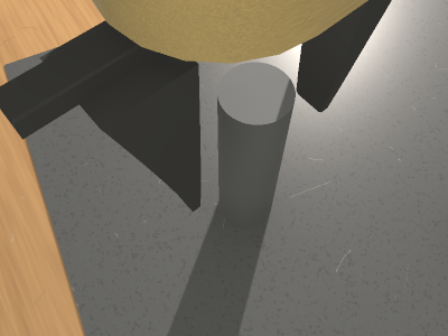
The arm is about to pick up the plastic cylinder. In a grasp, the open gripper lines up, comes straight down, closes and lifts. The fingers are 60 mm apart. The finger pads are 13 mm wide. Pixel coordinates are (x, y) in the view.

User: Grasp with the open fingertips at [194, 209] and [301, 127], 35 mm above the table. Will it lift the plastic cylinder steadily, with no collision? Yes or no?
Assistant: Yes
